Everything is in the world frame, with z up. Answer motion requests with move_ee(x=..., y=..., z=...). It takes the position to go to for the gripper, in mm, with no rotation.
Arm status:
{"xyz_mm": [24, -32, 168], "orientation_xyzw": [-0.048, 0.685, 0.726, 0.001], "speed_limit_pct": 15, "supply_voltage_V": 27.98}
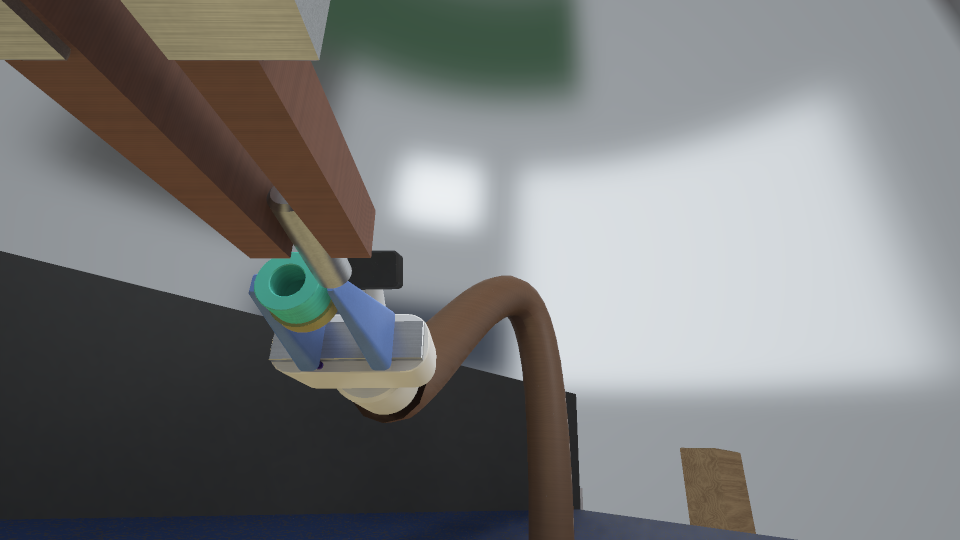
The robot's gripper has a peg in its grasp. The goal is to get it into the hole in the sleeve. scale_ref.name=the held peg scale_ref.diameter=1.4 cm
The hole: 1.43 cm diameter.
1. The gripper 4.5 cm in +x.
move_ee(x=69, y=-32, z=168)
